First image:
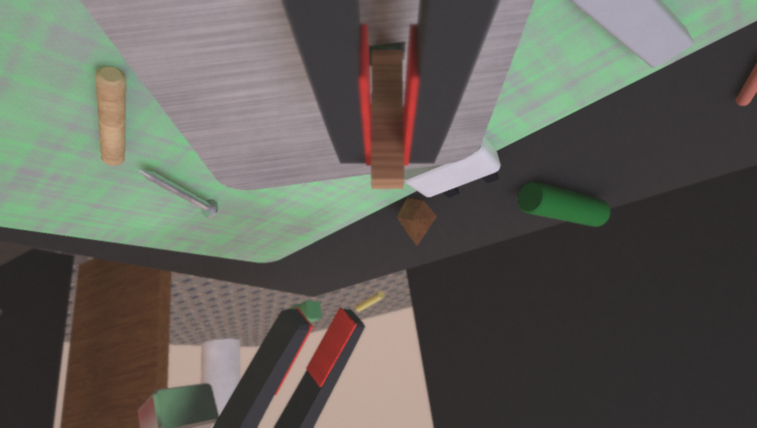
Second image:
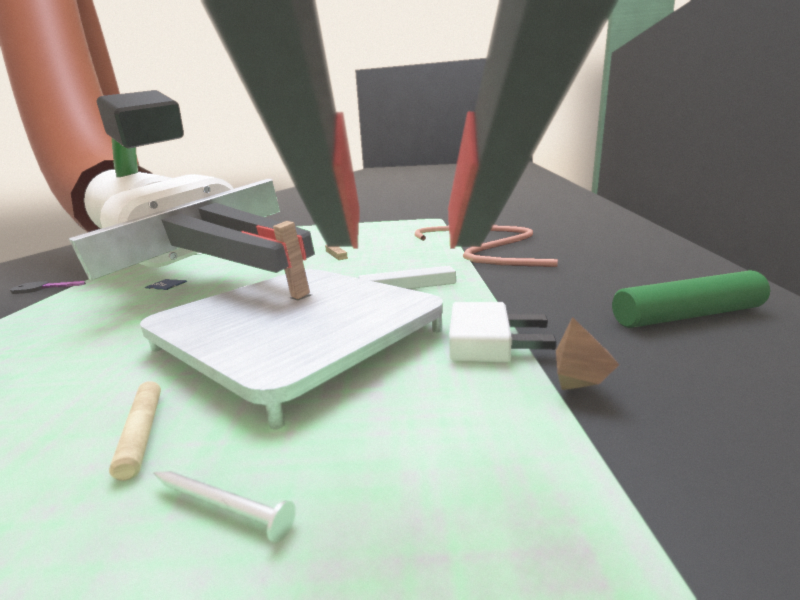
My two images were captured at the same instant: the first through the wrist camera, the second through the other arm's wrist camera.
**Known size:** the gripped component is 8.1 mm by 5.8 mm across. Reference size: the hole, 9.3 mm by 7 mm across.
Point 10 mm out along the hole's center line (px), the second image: [298, 277]
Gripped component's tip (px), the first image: [387, 56]
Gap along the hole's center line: 1 mm
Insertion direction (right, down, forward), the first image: [-0.15, -0.91, 0.38]
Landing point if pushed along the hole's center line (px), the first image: [386, 54]
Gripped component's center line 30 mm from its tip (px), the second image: [287, 240]
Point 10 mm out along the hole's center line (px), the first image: [392, 82]
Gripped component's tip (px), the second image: [300, 294]
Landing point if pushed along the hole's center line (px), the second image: [301, 296]
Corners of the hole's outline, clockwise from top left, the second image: [289, 297], [304, 292], [312, 294], [297, 300]
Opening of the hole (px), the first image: [387, 54]
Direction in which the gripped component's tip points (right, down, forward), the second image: [0.10, 0.87, 0.48]

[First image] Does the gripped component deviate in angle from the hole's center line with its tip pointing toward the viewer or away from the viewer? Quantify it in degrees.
Toward, 2°

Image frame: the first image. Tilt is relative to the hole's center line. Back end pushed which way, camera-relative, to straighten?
Toward the camera.
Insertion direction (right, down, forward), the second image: [0.05, 0.94, 0.35]
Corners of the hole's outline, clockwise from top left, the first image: [369, 46], [404, 42], [403, 60], [370, 64]

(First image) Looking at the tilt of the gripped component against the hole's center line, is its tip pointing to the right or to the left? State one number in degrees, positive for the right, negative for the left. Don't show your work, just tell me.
9

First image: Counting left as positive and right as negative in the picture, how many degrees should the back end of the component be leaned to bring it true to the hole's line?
-9°
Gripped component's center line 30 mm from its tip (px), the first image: [387, 154]
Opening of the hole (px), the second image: [301, 296]
